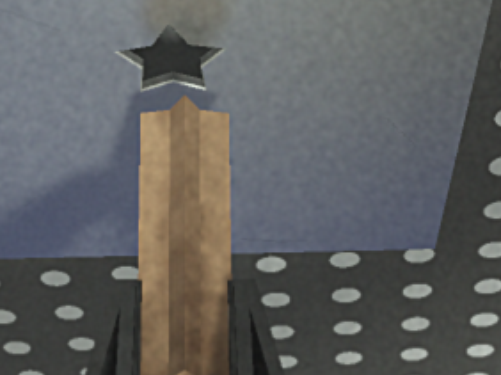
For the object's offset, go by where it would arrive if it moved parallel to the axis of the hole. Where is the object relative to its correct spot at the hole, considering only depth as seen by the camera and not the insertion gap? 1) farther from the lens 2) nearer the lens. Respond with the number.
1

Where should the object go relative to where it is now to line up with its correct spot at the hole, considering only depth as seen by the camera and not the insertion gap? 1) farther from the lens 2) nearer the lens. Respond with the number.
2

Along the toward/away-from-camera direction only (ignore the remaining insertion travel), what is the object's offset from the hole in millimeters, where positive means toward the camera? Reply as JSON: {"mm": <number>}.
{"mm": -3.4}

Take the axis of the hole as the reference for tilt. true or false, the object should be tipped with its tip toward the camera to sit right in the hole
false

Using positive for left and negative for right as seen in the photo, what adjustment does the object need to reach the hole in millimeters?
+1.8 mm

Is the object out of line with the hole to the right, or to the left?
right
